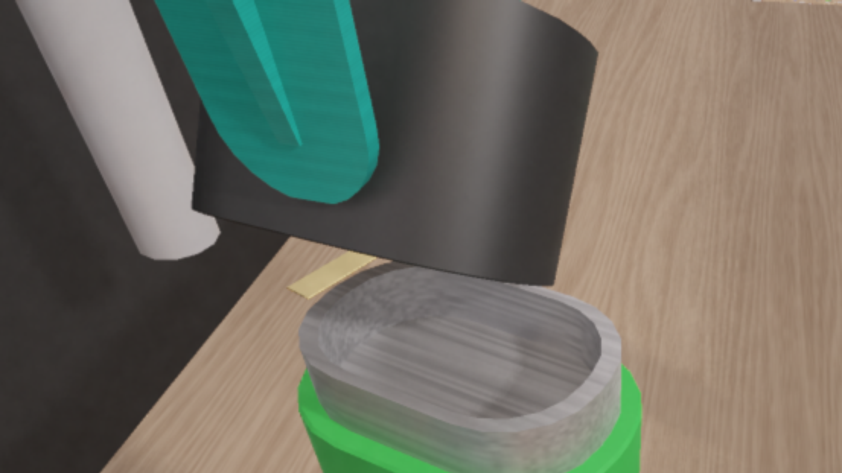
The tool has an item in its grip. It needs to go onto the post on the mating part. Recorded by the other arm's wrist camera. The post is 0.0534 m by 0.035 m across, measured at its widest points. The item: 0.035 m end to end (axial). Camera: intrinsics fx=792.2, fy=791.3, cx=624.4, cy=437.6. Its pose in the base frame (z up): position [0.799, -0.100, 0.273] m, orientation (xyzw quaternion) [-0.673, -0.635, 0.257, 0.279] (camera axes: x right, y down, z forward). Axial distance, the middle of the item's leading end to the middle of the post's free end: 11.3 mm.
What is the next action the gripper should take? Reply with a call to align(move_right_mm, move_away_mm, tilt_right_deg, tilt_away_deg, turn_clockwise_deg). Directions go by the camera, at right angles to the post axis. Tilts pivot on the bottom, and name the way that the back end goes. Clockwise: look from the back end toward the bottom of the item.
align(9.5, -10.6, -20, -28, 4)
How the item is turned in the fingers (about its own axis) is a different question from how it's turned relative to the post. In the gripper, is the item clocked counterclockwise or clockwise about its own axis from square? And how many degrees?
8° clockwise
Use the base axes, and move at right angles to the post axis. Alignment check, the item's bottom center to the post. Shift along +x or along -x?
+x
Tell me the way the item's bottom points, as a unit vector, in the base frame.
[0.51, -0.23, -0.83]
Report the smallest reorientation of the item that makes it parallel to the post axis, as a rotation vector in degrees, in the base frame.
[14, 31, 0]
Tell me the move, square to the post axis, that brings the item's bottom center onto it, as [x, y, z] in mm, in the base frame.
[8.1, 11.7, 0.0]
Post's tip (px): [459, 334]
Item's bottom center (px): [378, 247]
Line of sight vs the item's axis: 87°
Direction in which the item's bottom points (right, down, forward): [-0.21, 0.95, 0.22]
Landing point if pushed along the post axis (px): [392, 306]
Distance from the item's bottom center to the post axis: 14.3 mm
